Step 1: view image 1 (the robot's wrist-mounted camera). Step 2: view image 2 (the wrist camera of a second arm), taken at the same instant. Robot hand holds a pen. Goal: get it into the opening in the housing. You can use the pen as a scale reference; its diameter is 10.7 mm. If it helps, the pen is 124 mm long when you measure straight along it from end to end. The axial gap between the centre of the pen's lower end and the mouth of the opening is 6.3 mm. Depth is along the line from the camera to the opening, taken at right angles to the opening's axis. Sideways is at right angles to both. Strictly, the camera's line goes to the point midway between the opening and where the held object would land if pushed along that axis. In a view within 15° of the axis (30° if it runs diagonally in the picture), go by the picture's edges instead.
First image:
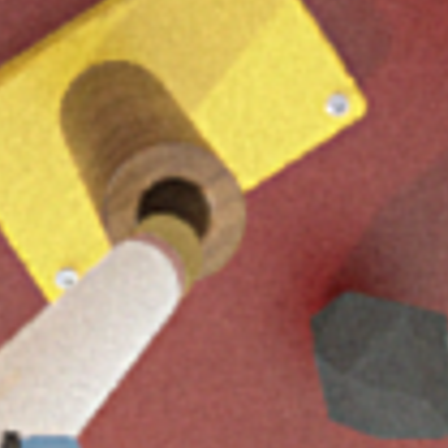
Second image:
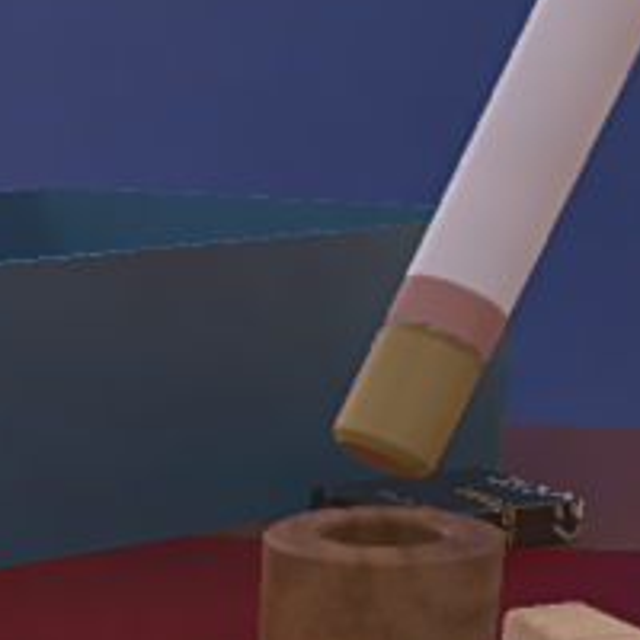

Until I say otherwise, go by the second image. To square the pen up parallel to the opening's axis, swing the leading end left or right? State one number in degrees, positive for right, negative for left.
22
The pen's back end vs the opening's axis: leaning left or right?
right
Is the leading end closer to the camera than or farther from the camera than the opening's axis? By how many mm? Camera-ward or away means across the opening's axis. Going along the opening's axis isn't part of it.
farther, 3.6 mm
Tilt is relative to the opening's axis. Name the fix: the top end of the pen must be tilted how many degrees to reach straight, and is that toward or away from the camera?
22 degrees toward the camera
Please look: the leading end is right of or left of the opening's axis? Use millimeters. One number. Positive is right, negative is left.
-1.0
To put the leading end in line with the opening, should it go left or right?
right
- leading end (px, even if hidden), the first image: (168, 250)
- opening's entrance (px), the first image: (174, 215)
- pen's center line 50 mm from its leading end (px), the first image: (61, 366)
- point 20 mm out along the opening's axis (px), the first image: (214, 281)
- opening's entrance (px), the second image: (382, 531)
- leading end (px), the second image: (377, 460)
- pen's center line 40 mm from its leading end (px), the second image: (566, 69)
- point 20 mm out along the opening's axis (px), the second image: (398, 321)
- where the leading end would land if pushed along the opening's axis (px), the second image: (373, 523)
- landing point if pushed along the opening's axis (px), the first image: (157, 230)
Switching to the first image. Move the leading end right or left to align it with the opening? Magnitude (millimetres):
right, 3.6 mm
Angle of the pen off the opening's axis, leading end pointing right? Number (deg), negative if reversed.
19
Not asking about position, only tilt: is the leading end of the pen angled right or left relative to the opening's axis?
right
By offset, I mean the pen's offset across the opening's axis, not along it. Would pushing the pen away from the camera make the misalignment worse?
Yes
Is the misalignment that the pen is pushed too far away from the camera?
Yes
